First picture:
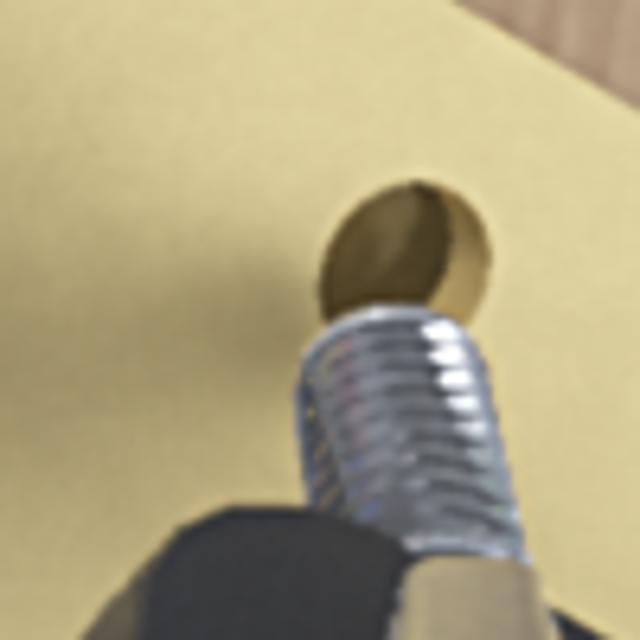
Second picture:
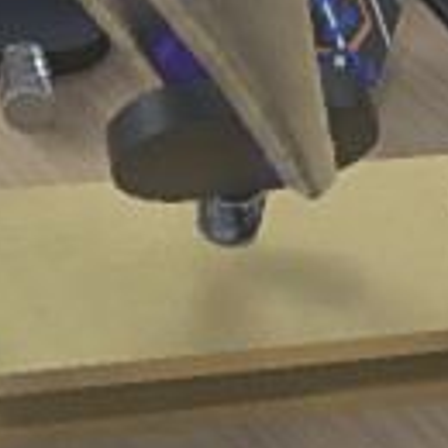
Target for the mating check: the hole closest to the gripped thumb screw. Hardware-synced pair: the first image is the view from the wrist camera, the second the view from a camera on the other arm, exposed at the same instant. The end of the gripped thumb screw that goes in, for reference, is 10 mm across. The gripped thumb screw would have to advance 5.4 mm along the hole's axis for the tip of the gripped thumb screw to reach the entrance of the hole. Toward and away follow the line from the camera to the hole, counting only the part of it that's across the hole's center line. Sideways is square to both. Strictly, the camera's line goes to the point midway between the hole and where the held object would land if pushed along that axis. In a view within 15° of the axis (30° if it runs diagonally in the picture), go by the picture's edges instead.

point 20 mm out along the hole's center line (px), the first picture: (613, 406)
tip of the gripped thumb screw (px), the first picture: (388, 376)
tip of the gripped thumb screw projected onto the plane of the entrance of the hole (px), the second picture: (225, 246)
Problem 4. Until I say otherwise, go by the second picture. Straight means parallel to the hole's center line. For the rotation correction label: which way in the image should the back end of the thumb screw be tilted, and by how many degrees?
Left, 2°
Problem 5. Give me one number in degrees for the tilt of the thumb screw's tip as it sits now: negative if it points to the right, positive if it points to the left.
+2°
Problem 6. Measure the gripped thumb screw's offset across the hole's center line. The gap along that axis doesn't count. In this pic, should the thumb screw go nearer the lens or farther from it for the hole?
Farther
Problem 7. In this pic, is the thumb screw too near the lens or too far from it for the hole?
Too near
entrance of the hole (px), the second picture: (229, 226)
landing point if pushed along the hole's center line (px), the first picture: (341, 341)
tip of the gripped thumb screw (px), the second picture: (228, 218)
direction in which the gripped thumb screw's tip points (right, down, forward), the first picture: [-0.14, -0.64, 0.75]
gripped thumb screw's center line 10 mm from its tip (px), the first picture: (413, 519)
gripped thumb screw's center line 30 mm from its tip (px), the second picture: (243, 128)
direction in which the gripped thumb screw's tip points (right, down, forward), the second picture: [-0.02, 0.34, 0.94]
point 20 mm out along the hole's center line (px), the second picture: (239, 120)
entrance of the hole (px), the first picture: (406, 275)
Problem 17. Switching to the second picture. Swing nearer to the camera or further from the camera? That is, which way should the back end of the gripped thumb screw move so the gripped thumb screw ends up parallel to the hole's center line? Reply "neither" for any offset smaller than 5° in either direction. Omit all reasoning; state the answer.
further
